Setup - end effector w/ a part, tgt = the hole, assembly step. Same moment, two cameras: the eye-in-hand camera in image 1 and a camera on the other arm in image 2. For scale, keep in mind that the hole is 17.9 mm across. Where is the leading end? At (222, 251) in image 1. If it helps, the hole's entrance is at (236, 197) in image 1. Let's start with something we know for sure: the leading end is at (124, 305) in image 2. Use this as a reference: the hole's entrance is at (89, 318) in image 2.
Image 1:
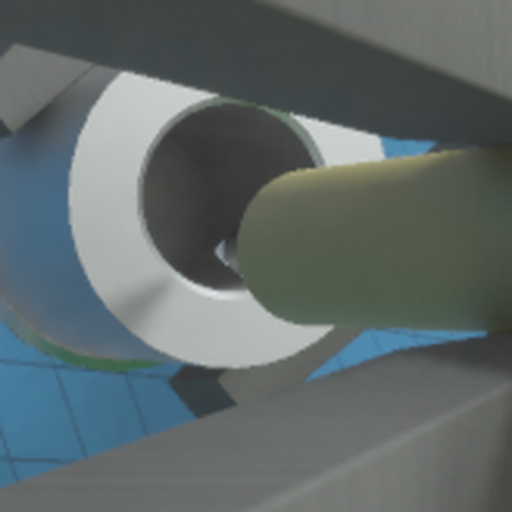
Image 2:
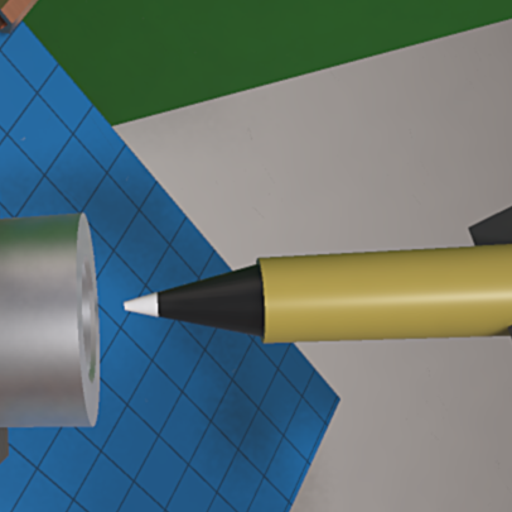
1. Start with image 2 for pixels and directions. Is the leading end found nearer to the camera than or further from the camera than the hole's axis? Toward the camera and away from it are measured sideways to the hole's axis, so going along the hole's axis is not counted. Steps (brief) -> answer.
Image 2: leading end at (124, 305), hole at (89, 318)
Image 1: leading end at (222, 251), hole at (236, 197)
Let g be the gap along the axis, d the offset away from image 2's camera, and s the offset downward in image 2
s ≈ -1.8 mm
In image 2 it looks 5.6 mm out along the axis: 1.0 g + 0.1 d = 5.6
In image 1 it looks -1.7 mm out along the axis: 0.36 g - 0.77 d - 0.53 s = -1.7
Solving: g = 5.0 mm, d = 5.8 mm
Answer: further
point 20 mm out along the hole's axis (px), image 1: (322, 188)
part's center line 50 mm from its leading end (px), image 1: (483, 240)
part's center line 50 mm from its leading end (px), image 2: (484, 291)
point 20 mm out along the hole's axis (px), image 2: (228, 313)
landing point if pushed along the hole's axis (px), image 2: (92, 307)
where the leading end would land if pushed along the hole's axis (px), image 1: (203, 252)
